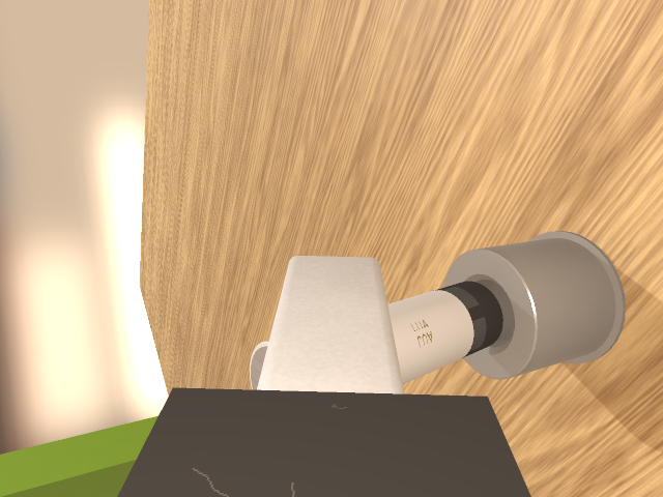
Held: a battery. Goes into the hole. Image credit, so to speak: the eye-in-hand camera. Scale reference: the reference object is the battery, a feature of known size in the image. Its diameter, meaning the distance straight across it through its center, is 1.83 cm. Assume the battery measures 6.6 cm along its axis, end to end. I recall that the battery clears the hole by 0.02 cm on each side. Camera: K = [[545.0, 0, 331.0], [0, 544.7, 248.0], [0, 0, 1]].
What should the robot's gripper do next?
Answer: Swing the battery's rear end 5° up in the image and 11° away from the camera, pivoting on its tip. Move the battery 1 mm down in the image and 1 mm away from the camera. Then slide it straight in.
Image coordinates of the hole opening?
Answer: [483, 314]
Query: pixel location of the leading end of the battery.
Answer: [473, 314]
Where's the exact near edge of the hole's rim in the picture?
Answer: [508, 308]
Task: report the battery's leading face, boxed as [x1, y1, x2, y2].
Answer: [446, 280, 503, 347]
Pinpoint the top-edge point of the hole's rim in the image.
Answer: [475, 280]
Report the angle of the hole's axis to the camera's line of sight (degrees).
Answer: 48°
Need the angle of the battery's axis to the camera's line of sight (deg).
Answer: 38°
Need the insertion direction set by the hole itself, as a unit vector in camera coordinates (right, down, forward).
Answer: [0.88, -0.11, 0.46]
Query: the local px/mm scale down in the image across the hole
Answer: 3.7
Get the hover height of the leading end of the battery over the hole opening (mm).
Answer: 4 mm
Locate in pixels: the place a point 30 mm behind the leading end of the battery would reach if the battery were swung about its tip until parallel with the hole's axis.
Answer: [380, 334]
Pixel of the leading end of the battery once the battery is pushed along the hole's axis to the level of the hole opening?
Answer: [484, 311]
